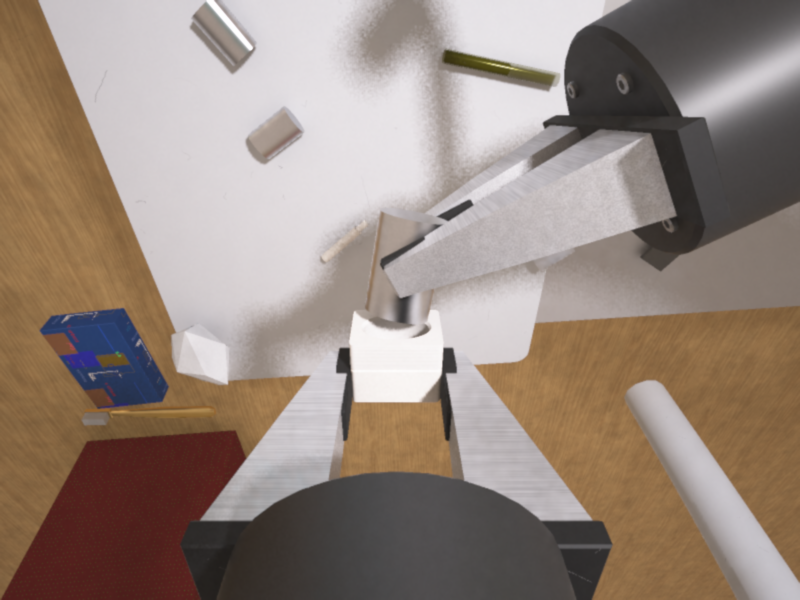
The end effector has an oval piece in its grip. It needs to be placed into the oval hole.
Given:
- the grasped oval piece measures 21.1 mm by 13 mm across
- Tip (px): (396, 313)
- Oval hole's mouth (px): (396, 326)
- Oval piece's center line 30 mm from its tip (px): (412, 224)
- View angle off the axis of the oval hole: 56.5°
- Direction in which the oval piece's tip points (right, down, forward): [-0.16, 0.91, 0.38]
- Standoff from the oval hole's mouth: 3.9 mm
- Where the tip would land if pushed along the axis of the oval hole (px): (396, 323)
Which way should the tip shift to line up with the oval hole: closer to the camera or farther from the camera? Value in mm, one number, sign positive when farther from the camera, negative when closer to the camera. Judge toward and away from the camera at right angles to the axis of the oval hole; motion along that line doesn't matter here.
-2.0
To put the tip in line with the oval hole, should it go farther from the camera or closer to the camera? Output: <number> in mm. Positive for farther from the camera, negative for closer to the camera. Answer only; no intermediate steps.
-2.0
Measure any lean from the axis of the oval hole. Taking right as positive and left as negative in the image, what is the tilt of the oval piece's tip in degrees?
-9.4°
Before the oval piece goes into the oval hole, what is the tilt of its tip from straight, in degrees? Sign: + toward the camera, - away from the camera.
+6.6°
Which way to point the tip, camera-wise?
Away from the camera.
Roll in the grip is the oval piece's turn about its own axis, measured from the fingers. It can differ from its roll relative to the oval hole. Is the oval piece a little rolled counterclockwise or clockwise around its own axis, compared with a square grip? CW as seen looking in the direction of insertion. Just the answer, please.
Clockwise
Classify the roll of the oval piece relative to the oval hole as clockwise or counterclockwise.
Clockwise
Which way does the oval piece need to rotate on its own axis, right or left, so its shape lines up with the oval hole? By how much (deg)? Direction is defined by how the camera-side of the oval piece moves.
Right, 13.0°
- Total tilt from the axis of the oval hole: 11.5°
